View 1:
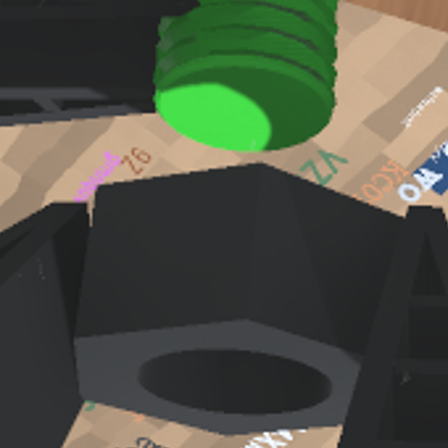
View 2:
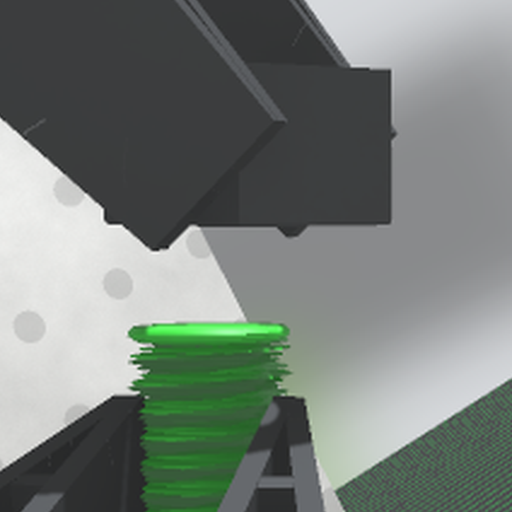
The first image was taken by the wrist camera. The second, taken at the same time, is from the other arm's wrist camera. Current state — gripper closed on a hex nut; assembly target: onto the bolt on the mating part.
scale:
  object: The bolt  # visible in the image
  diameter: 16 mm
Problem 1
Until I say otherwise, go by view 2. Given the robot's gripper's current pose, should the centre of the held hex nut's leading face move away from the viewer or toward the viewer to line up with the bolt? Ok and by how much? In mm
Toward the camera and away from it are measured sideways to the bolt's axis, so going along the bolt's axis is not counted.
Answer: away, 1.8 mm
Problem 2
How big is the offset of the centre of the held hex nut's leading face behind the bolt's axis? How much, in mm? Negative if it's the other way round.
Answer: -1.8
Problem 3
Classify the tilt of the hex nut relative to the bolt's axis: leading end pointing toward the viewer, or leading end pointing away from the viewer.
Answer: away
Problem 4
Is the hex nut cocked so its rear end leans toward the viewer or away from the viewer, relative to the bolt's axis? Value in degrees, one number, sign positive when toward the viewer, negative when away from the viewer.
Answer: 3
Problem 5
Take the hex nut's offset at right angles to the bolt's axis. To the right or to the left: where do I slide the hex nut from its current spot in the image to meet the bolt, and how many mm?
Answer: To the left, 4.6 mm
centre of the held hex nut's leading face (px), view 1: (250, 236)
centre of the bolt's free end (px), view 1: (244, 111)
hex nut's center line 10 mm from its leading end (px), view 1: (239, 343)
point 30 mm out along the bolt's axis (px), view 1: (224, 438)
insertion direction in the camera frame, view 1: [-0.04, -0.90, 0.44]
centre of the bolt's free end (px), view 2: (209, 325)
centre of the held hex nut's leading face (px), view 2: (256, 222)
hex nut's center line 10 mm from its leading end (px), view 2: (254, 114)
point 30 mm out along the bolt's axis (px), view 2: (201, 5)
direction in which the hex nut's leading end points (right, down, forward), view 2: [0.00, 0.99, 0.16]
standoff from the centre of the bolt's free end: 9.8 mm
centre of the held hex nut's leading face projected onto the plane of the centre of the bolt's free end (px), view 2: (258, 326)
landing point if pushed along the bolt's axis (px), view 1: (255, 139)
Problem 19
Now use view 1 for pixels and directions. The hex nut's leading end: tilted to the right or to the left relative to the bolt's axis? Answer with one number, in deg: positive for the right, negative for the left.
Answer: 2
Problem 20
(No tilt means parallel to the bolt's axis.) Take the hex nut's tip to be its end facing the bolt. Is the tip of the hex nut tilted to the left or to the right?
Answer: The tip is tilted to the right.
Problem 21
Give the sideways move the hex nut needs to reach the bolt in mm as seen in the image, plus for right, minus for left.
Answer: -1.1 mm
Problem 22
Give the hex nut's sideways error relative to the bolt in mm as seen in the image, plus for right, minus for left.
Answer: +1.1 mm
